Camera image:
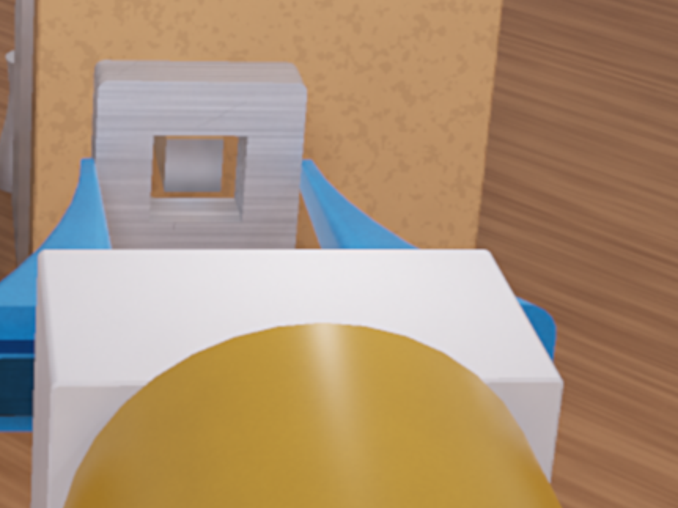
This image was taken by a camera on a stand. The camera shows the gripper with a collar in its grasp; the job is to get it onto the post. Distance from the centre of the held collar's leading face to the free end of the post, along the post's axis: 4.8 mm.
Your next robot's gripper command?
Move the collar 4 mm away from the camera. Then push it straight on.
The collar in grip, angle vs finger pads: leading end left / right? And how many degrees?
0°
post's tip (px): [193, 165]
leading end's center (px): [191, 155]
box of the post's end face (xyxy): [164, 138, 223, 191]
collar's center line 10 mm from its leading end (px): [196, 173]
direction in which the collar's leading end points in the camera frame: [-0.13, -0.37, 0.92]
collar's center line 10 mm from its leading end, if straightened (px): [196, 173]
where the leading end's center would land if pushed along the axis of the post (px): [189, 147]
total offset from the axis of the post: 4 mm
